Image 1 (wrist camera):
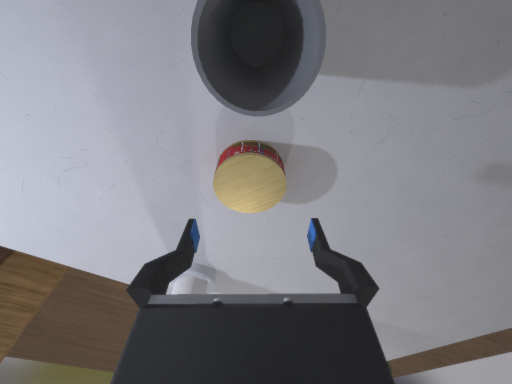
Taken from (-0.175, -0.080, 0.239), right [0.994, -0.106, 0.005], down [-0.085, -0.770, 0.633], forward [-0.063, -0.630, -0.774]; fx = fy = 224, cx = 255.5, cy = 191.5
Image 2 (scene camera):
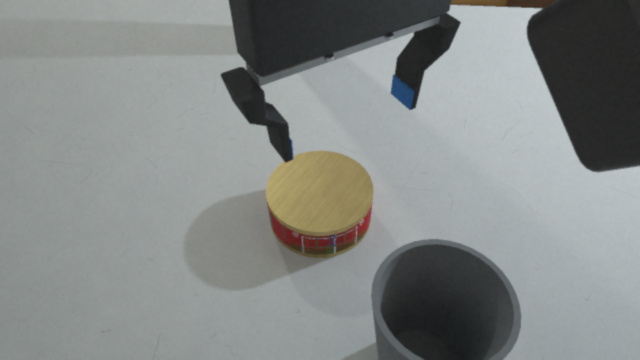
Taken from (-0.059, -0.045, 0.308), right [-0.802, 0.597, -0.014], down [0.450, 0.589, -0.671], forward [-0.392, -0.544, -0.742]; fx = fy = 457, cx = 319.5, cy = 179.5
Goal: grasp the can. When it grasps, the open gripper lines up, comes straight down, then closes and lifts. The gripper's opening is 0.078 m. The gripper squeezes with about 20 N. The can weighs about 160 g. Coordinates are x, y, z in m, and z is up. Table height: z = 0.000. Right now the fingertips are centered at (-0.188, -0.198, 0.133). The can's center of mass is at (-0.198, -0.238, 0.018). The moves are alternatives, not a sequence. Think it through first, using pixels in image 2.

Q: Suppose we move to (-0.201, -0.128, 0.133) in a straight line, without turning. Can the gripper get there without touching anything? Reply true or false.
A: Path of the gripper's tip: (345, 124) to (453, 188)
Height above the table: 0.133 m to 0.133 m
Nothing is in the way.
Answer: true

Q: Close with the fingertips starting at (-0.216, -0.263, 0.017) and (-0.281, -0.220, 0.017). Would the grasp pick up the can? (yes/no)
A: Open fingertips: (319, 174) and (409, 170)
Their height above the table: 0.017 m
Way in: a finger hits the can at (318, 168).
Answer: no

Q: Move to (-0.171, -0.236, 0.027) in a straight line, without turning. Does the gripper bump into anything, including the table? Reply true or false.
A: Path of the gripper's tip: (345, 124) to (294, 211)
Height above the table: 0.133 m to 0.027 m
After 0.106 m, a finger hits the can at (334, 178).
Answer: true

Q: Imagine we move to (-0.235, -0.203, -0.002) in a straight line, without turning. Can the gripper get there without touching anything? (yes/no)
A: Path of the gripper's tip: (345, 124) to (380, 221)
Height above the table: 0.133 m to -0.002 m
After 0.104 m, a finger hits the can at (334, 230).
Answer: no
